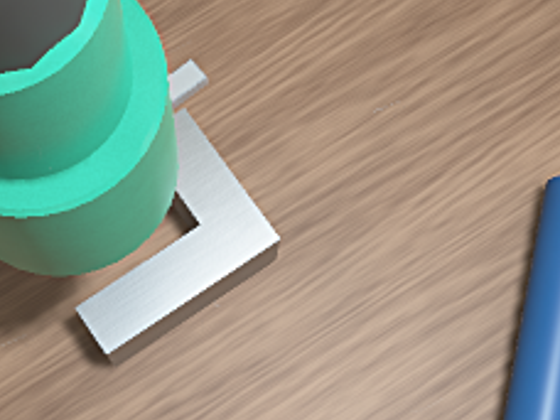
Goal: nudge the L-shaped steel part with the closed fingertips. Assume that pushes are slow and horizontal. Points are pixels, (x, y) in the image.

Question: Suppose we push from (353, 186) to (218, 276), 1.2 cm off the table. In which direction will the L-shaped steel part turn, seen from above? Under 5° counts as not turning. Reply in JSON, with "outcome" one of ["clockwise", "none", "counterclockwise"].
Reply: {"outcome": "clockwise"}
